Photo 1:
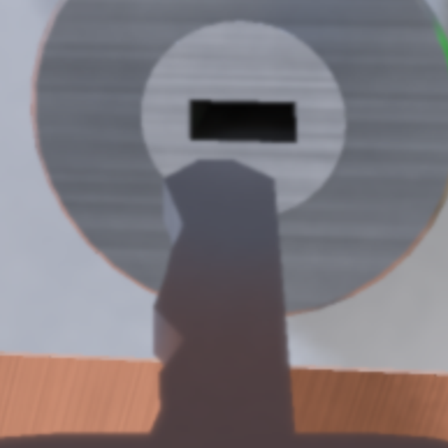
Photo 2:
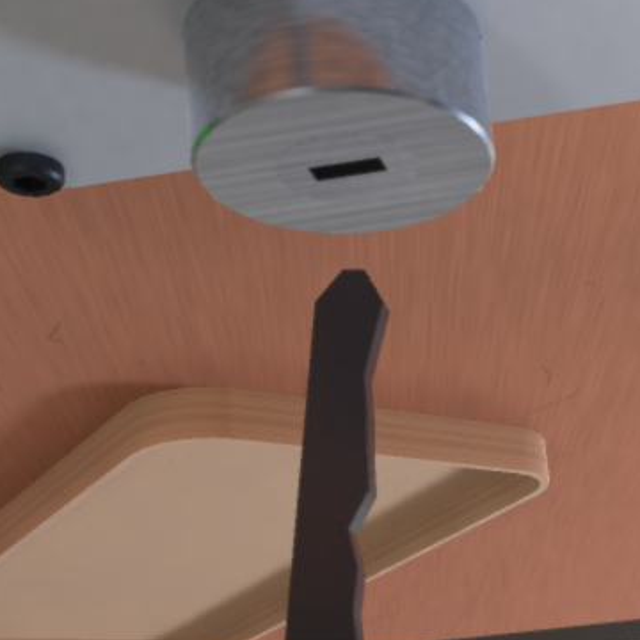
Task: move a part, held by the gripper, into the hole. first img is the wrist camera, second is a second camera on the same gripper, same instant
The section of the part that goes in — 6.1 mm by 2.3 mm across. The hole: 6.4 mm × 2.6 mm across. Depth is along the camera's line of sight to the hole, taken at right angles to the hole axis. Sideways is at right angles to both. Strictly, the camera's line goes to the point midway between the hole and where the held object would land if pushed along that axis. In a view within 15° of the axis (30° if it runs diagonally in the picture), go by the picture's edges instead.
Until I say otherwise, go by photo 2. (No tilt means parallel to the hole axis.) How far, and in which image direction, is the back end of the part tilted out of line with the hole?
9° to the left

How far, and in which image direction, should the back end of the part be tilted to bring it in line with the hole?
9° to the right
